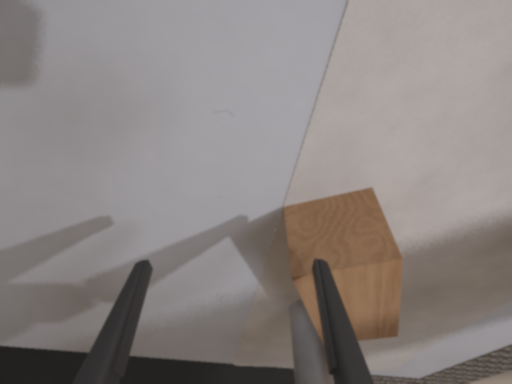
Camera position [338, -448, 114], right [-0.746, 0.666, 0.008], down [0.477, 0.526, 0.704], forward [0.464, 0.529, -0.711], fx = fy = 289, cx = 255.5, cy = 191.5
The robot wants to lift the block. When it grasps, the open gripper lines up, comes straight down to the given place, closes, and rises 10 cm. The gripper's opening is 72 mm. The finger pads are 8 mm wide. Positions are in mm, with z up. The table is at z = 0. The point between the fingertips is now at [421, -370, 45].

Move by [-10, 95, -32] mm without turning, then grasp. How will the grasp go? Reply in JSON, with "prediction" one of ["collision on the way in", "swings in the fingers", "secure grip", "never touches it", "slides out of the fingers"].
{"prediction": "secure grip"}

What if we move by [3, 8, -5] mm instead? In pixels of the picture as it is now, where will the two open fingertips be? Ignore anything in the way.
[165, 264] and [316, 263]

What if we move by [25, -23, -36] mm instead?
[103, 204] and [239, 203]

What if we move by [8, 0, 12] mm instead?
[134, 294] and [302, 293]

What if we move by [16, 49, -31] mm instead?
[214, 260] and [327, 259]

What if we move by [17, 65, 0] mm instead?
[228, 317] and [350, 316]

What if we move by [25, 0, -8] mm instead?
[126, 267] and [269, 266]
